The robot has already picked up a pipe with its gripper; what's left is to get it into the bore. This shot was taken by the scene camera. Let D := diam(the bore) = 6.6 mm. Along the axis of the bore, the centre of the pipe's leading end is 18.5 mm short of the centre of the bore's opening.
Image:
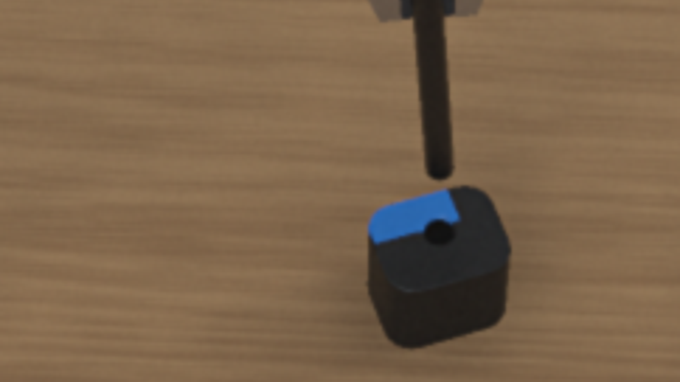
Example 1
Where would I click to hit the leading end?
(439, 167)

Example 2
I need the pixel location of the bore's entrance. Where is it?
(438, 229)

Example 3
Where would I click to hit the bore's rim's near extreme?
(438, 242)

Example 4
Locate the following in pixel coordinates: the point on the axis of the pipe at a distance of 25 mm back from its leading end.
(435, 105)

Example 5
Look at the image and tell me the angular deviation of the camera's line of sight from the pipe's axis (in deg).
31

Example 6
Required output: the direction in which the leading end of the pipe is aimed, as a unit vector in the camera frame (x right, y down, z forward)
[0.02, 0.50, 0.87]

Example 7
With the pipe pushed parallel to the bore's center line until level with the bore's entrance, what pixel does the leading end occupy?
(437, 216)

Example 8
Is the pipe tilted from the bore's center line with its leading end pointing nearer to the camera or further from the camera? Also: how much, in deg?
4° further

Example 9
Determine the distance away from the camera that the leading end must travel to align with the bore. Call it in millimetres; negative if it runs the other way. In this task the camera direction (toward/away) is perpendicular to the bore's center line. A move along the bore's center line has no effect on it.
-3.6

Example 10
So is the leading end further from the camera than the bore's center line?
yes

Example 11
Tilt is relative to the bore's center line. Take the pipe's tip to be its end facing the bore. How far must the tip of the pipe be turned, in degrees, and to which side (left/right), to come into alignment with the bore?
4 degrees, left

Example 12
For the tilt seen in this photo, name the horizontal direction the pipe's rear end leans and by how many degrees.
Left, 4°
